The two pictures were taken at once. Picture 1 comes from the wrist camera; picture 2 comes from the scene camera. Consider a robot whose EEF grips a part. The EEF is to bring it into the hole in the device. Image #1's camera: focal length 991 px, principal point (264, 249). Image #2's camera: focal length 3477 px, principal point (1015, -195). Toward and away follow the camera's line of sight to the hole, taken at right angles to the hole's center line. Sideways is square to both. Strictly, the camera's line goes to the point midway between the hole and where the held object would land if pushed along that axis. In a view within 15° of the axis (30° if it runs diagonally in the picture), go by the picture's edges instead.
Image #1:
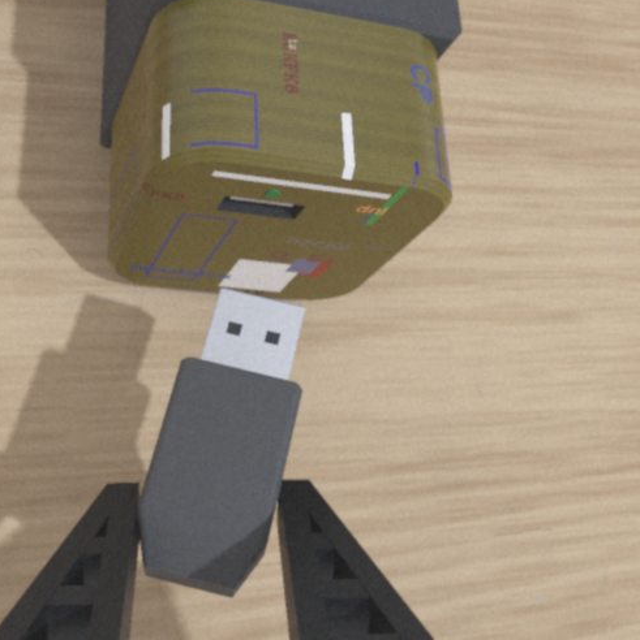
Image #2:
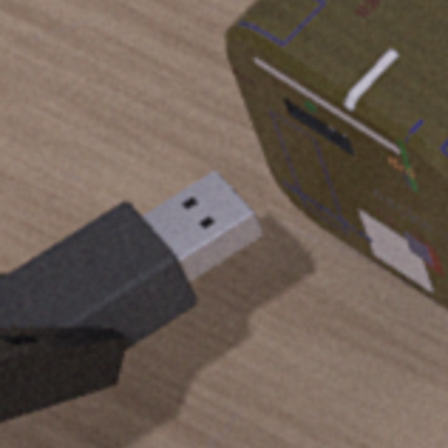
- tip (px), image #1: (262, 303)
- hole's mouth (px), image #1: (260, 208)
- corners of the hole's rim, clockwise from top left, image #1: (225, 195), (306, 206), (294, 219), (215, 210)
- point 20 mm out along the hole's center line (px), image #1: (264, 338)
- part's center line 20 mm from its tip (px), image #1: (226, 437)
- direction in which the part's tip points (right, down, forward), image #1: [0.23, -0.85, 0.48]
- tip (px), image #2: (240, 201)
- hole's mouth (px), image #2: (318, 126)
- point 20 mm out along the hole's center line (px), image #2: (219, 230)
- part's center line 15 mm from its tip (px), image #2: (144, 262)
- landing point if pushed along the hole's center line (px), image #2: (315, 122)
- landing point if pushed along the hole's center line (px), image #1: (259, 205)
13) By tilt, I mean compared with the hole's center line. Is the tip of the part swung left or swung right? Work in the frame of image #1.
It's swung right.
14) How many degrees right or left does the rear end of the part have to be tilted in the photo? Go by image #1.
15° right.
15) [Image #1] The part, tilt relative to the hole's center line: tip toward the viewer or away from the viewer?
away
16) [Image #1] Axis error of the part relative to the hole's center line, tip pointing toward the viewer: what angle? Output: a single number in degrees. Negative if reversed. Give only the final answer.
-6
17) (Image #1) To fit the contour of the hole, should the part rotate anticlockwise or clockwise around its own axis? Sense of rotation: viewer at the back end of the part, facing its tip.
clockwise
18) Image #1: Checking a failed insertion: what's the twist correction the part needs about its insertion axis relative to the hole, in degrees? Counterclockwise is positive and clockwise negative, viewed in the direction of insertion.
-16°
